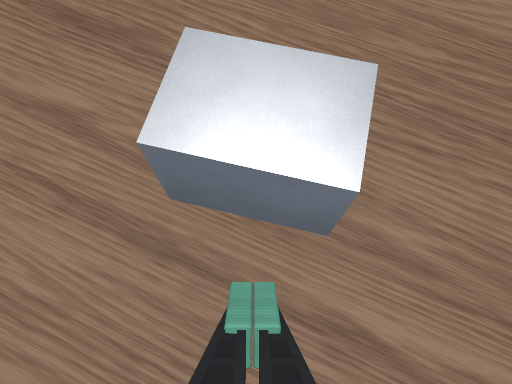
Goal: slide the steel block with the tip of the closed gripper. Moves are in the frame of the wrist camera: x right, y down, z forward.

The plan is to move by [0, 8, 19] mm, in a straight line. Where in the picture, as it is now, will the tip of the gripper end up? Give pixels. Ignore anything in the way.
[252, 304]

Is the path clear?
Yes
